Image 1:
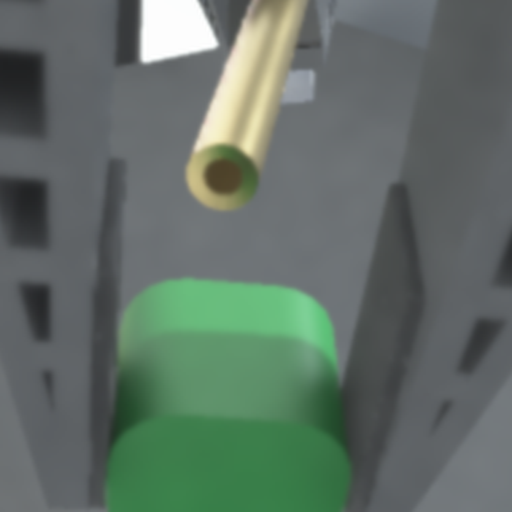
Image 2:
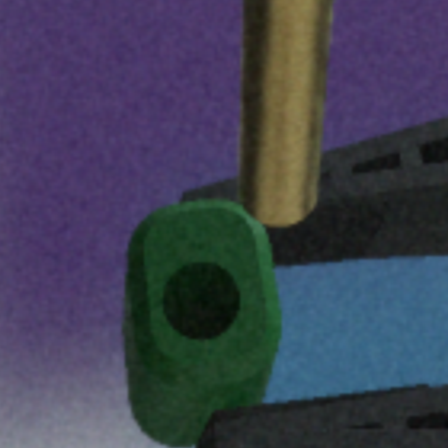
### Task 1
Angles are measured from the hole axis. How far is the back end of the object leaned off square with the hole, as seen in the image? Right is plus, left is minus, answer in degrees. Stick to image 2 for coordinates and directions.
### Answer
-5°

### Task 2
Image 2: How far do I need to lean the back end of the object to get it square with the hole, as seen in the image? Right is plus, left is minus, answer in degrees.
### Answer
5°

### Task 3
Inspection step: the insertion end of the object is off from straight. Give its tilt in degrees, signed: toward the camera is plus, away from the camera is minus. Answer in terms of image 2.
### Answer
8°

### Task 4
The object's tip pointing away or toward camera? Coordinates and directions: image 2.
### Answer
toward

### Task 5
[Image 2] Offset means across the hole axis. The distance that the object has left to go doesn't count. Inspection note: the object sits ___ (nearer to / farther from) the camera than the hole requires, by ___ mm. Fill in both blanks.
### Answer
Farther from, 4 mm

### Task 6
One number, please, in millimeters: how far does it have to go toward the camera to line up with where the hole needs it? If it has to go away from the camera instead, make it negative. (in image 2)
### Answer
+4 mm

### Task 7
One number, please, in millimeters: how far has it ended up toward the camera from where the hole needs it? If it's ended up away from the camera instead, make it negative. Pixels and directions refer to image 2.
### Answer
-4 mm

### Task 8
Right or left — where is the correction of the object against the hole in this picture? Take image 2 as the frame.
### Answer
Left
